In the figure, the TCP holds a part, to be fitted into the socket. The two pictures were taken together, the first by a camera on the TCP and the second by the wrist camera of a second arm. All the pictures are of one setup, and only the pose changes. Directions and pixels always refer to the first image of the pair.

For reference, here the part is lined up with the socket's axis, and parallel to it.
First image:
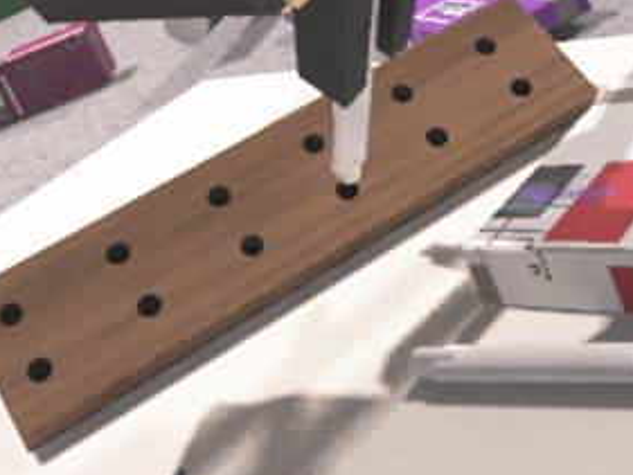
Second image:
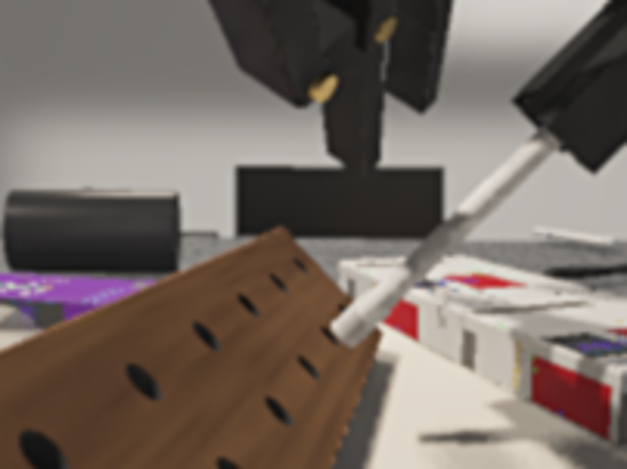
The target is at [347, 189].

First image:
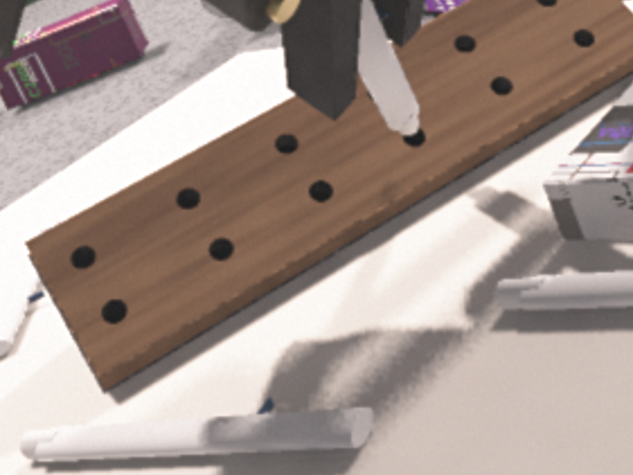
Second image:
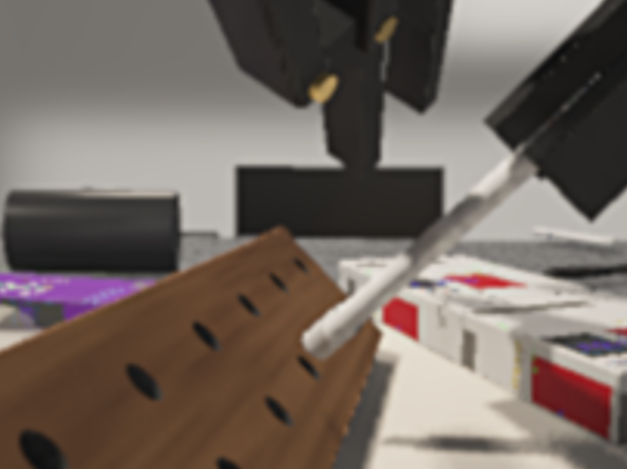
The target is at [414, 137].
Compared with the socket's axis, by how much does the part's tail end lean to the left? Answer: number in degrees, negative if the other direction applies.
12
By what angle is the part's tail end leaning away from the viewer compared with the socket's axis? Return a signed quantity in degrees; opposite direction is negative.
-13
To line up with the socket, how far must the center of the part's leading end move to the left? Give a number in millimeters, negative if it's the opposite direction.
-1.7
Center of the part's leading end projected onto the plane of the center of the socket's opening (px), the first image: [406, 132]
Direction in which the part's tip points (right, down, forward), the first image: [0.21, 0.36, 0.91]

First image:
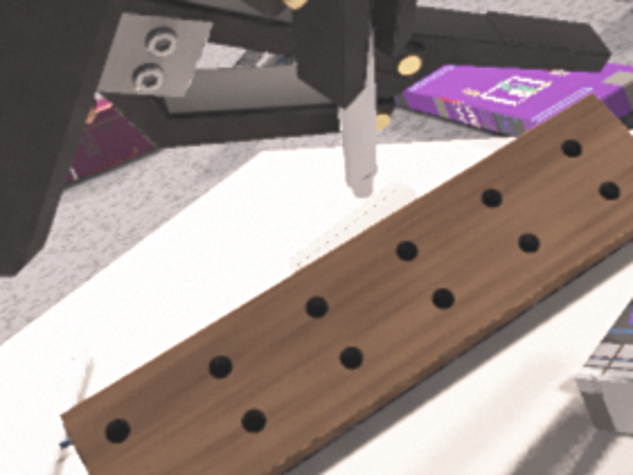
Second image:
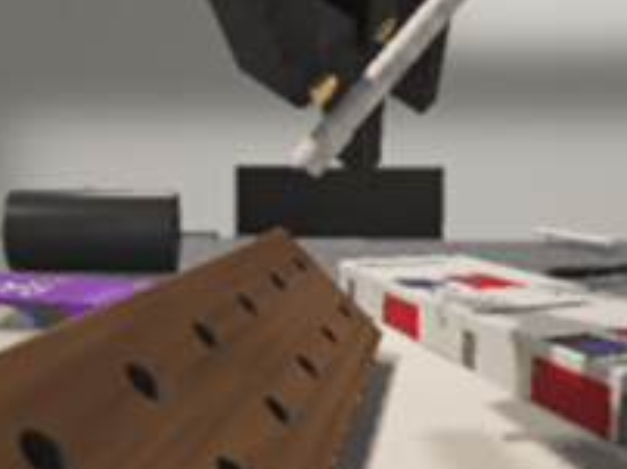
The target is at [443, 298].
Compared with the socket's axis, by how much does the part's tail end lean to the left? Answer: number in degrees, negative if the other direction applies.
4
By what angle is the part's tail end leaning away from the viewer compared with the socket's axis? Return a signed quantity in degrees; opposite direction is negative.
3
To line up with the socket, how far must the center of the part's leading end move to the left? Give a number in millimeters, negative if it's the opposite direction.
-19.3
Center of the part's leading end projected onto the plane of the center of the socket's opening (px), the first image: [360, 237]
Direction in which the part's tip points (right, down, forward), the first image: [0.04, 0.60, 0.80]

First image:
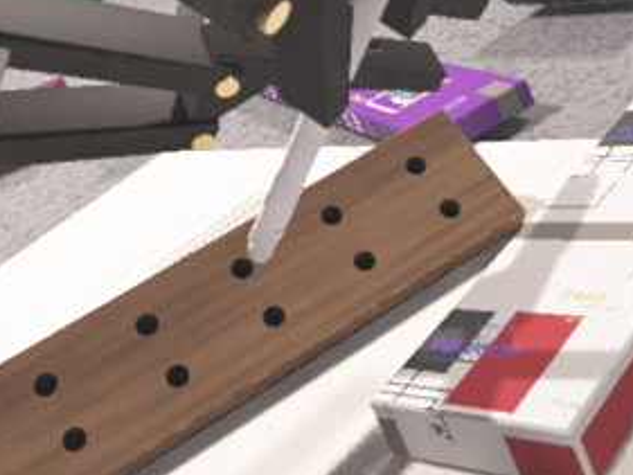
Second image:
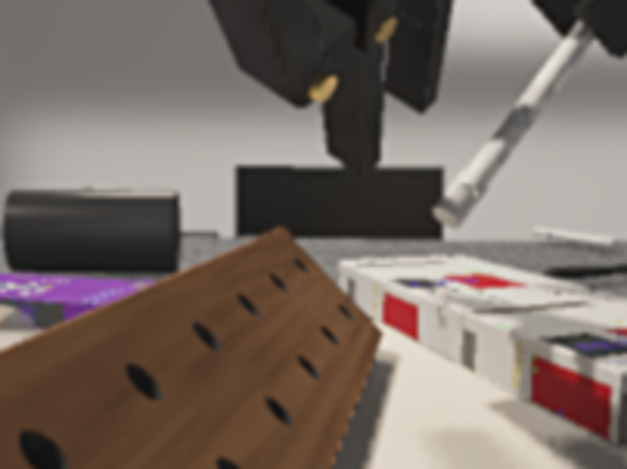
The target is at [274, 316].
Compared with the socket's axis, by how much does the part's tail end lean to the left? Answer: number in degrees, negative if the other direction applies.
-21
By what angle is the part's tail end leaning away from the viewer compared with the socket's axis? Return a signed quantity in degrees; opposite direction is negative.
20
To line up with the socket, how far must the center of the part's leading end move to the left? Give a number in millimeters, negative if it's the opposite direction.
-2.0
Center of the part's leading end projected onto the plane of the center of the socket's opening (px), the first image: [263, 311]
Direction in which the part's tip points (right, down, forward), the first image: [-0.34, 0.77, 0.54]
